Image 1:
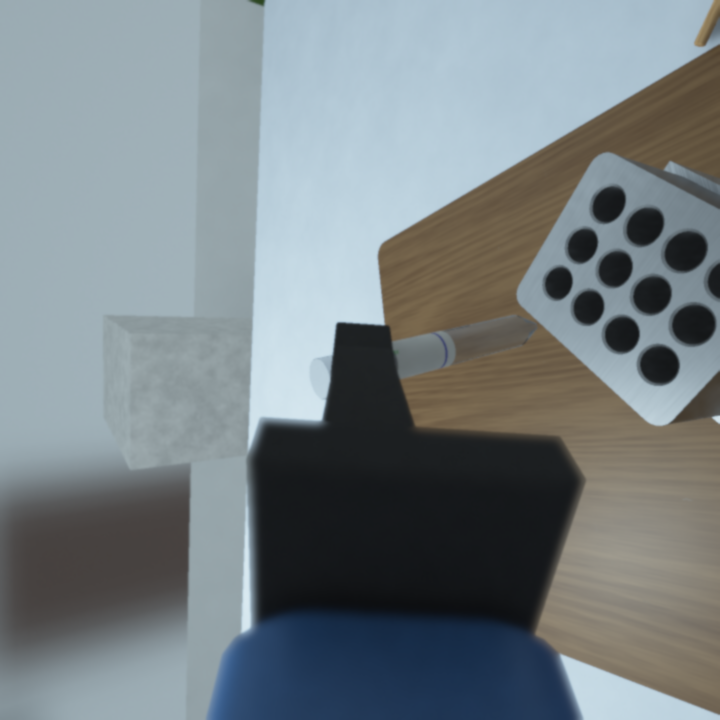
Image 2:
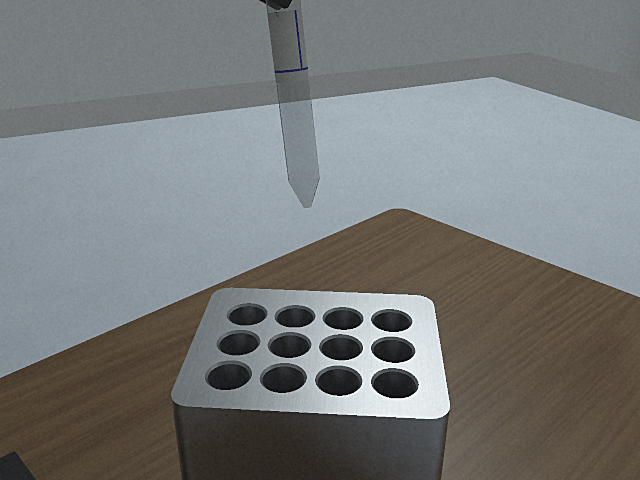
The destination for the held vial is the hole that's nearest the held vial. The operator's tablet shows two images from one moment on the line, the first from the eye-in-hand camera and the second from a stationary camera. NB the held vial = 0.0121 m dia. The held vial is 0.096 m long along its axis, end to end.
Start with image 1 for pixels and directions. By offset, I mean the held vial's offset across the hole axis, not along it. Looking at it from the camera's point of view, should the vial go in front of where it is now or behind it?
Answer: front
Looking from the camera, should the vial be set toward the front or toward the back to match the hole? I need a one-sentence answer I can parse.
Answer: It should be set toward the front.
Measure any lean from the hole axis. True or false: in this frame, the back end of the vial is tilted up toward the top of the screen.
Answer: False
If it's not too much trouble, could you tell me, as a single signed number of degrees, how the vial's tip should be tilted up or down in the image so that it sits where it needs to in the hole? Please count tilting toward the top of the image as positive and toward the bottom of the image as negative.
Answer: -10°
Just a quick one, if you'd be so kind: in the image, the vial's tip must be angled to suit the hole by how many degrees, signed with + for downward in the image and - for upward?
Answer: +10°
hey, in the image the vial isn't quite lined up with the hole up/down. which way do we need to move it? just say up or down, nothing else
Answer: down
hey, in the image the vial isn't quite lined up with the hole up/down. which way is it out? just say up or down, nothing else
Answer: up
